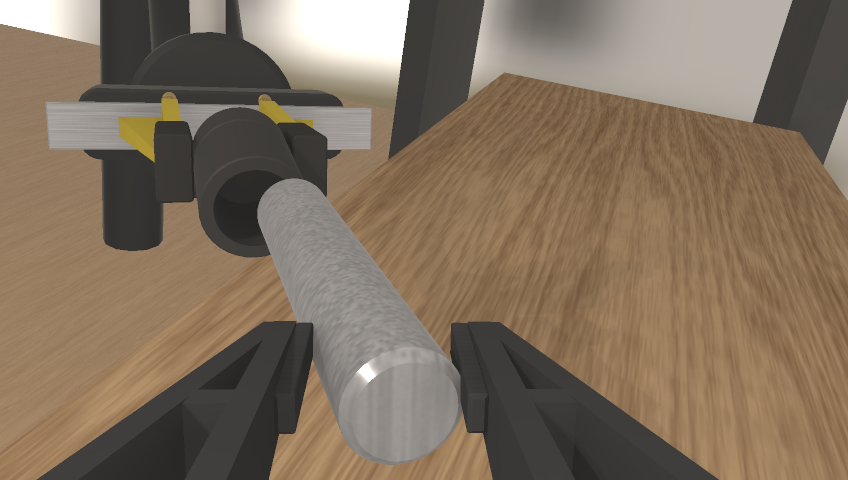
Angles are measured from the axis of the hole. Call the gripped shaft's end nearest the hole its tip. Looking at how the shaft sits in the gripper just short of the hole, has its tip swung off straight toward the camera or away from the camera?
Its tip has swung 8° away from the camera.

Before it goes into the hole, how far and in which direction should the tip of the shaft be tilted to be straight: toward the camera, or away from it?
8° toward the camera

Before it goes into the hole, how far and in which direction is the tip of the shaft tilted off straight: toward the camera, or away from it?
8° away from the camera

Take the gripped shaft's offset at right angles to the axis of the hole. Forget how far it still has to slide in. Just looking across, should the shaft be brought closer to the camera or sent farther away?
closer

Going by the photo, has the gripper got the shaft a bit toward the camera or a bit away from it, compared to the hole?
A bit away from the camera, 2.1 mm.

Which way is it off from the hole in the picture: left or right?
Right

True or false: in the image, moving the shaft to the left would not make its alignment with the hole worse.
True
